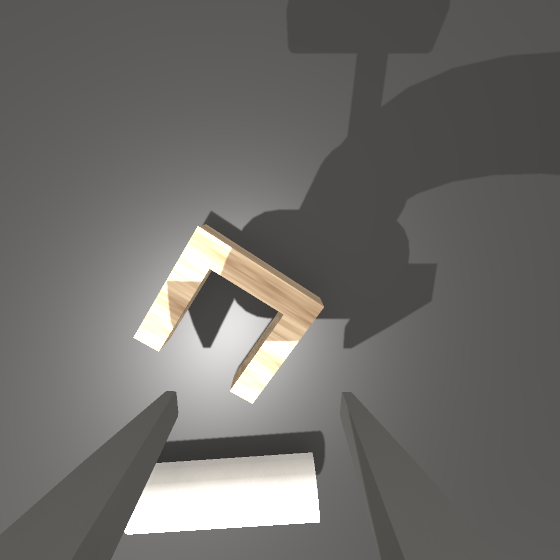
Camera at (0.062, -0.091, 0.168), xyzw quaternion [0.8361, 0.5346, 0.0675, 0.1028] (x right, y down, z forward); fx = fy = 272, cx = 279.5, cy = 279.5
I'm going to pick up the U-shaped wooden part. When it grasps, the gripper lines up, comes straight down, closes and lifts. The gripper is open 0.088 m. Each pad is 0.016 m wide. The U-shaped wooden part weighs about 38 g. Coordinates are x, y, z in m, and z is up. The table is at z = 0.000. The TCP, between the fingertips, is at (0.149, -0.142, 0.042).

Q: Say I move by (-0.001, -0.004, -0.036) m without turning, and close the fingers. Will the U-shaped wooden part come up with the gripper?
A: Yes

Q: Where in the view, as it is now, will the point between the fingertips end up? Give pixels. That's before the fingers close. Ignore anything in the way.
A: (256, 367)

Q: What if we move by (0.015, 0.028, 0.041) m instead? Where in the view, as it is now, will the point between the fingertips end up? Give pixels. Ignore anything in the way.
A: (331, 477)

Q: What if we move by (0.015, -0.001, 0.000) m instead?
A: (269, 424)

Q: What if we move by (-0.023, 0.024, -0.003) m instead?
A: (281, 348)

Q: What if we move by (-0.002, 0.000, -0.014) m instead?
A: (259, 383)
